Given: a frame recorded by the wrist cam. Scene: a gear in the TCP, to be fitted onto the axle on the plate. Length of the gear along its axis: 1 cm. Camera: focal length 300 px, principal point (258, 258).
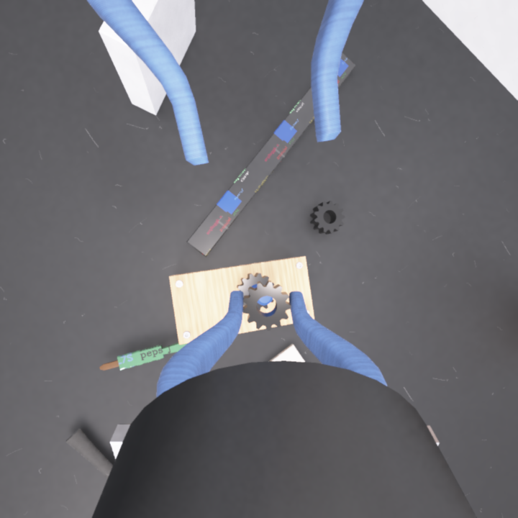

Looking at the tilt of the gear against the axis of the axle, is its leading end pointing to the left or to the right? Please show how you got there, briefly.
Leading end at (265, 302)
10 mm back along its center line: (266, 306)
If it were straight, that would be at (269, 305)
The difference has a component of 3.1 px to the left
At about 1.99 px/mm, that's 3.1 / 1.99 = 1.6 mm
Its rear end leans asin(1.6 / 10) = 9° that way, so its leading end points to the right
Answer: right
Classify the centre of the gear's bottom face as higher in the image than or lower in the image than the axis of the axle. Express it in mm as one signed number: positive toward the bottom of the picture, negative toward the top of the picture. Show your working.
Leading end at (265, 302), axle at (264, 296)
Gap along the axis ≈ 3.3 mm
Pushed straight on, it lands at (264, 302)
Its miss has a component of 5.6 px toward the bottom of the picture
Scale that way ≈ 1.87 px/mm
Offset = 5.6 / 1.87 = 3.0 mm
Answer: 3.0
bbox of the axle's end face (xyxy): [258, 290, 271, 303]
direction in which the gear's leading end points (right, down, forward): [-0.02, -0.02, 1.00]
